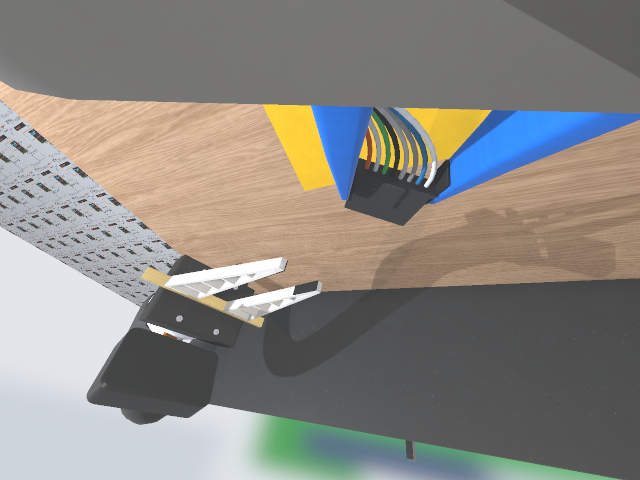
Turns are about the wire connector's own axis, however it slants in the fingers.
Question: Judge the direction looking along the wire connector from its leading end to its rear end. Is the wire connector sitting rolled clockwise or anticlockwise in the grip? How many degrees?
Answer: Anticlockwise, 14 deg
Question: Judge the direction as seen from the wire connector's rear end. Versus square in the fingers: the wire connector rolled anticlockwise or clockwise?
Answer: Clockwise
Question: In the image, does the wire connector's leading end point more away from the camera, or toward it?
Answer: Away
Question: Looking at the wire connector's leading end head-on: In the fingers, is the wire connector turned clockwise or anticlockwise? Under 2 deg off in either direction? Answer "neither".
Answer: Anticlockwise
